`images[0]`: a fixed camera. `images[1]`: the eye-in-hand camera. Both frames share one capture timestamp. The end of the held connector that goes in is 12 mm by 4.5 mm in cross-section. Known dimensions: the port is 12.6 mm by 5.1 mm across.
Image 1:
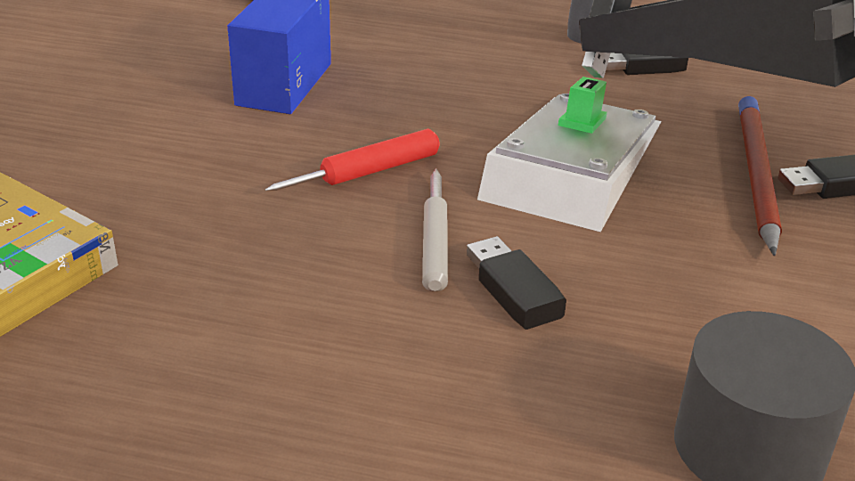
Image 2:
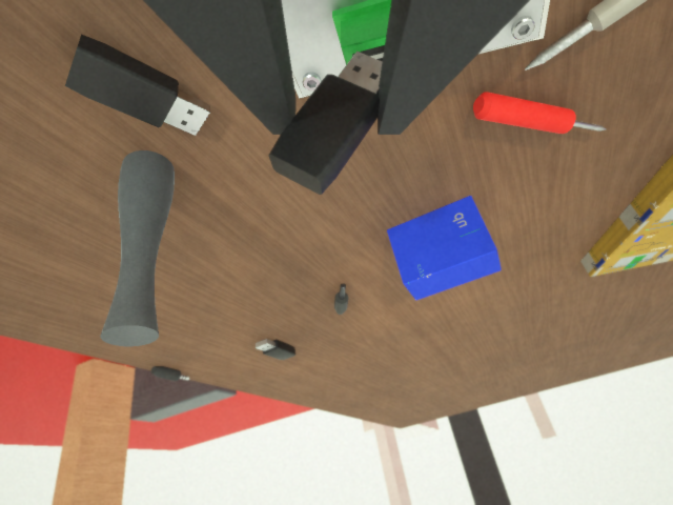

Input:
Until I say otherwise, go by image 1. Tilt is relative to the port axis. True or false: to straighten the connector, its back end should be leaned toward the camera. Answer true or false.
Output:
true

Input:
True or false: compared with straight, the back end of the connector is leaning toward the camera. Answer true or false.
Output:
false

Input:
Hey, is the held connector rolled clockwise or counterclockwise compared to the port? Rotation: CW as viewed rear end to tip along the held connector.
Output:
Clockwise
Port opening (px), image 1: (588, 83)
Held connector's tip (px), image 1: (592, 72)
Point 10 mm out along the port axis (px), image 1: (593, 59)
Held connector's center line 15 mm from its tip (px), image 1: (602, 36)
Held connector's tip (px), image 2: (375, 64)
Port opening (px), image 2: (375, 56)
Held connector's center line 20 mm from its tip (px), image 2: (338, 116)
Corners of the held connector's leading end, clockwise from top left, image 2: (356, 50), (395, 66), (393, 79), (356, 63)
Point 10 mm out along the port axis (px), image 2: (377, 78)
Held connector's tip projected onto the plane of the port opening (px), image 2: (374, 53)
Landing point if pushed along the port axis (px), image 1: (590, 84)

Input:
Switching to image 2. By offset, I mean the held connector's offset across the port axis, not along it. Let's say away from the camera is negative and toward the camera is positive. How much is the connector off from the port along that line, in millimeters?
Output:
+0.7 mm

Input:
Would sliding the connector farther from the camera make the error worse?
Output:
No
